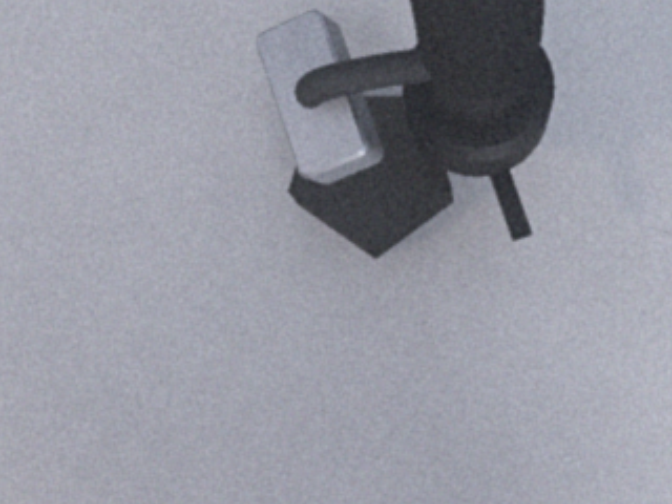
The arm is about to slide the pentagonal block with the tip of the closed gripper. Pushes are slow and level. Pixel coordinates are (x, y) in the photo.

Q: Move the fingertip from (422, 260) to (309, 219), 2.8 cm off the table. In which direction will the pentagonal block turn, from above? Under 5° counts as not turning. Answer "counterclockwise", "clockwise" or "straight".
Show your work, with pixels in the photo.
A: In the photo, it goes mostly left.
The center of mass is at (372, 171). Projected to the push's height, it's at (371, 167).
The push's line passes below the center of mass.
Pushing left, below the center of mass, turns it clockwise.
Answer: clockwise
